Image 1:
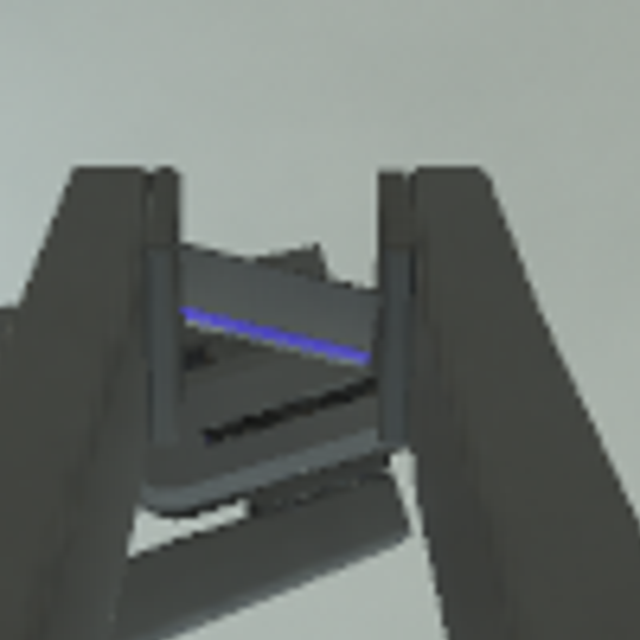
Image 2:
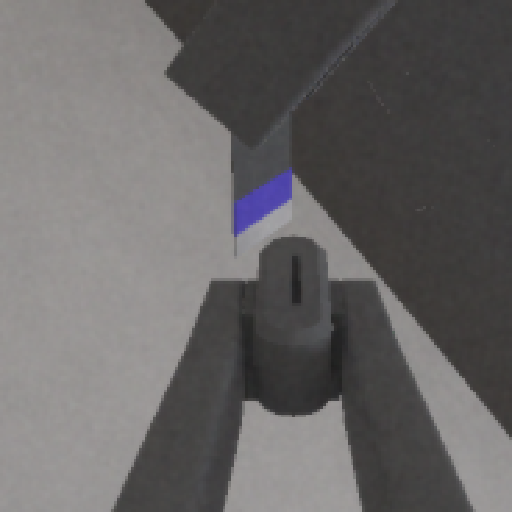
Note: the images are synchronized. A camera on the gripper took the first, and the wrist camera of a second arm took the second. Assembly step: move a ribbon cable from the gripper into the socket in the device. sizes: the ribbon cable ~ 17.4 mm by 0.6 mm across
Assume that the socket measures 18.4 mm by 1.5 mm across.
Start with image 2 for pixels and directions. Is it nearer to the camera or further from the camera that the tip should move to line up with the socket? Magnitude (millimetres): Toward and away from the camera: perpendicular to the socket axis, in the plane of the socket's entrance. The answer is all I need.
Further, 0.2 mm

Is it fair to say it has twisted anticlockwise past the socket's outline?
No

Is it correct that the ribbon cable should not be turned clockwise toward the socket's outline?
Yes

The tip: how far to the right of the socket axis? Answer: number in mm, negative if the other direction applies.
-5.5

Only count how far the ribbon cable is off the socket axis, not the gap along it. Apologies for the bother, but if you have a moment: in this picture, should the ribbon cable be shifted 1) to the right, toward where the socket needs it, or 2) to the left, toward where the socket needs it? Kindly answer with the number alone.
1

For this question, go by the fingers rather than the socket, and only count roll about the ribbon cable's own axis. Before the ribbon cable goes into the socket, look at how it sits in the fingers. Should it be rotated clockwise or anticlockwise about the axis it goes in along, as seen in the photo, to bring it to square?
It should be rotated anticlockwise.

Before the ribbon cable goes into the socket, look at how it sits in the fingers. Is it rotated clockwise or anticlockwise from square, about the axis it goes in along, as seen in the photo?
It's rotated clockwise from square.
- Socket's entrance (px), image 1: [296, 408]
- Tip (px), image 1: [276, 344]
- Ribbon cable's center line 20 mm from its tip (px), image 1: [276, 309]
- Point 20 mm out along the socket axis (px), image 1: [298, 381]
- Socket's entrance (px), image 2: [295, 278]
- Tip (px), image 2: [263, 237]
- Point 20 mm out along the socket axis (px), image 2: [295, 173]
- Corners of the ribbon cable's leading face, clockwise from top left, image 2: [234, 256], [288, 219], [291, 220], [237, 257]
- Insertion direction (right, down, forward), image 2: [0.00, 0.84, 0.54]
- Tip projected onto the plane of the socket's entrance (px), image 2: [264, 279]
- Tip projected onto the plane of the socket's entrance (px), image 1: [276, 356]

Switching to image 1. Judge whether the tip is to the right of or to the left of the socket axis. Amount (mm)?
Left, 2.0 mm
